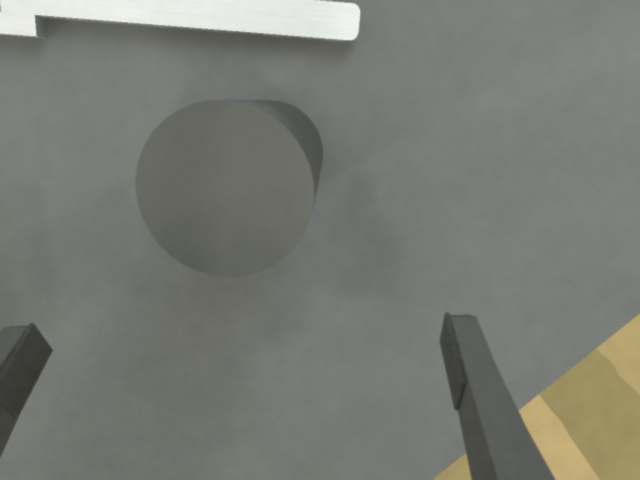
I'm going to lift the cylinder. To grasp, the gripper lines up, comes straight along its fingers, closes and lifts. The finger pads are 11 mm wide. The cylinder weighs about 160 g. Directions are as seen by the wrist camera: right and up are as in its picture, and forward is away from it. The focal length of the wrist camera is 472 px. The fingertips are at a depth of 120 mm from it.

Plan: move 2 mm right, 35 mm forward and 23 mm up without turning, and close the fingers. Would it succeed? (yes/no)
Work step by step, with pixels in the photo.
Open fingertips: [112, 245] and [420, 236]
Their height above the table: 73 mm
Way in: clear.
The fingers overlap it by 19 mm from their tips.
They meet a corner or a slope.
That's too steep for friction to hold.
Answer: no

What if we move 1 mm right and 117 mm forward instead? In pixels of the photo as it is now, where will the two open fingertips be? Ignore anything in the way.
[181, 289] and [383, 283]
